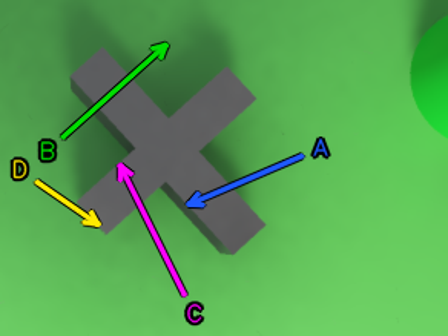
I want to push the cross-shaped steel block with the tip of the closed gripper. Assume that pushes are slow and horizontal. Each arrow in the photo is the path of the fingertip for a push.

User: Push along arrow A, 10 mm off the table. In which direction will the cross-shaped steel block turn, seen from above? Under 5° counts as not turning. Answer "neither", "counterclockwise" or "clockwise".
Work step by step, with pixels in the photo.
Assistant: The push goes from [301, 156] to [189, 204].
In the photo, it goes mostly left.
The center of mass is at [163, 153].
The push's line passes below the center of mass.
Pushing left, below the center of mass, turns it clockwise.
Answer: clockwise
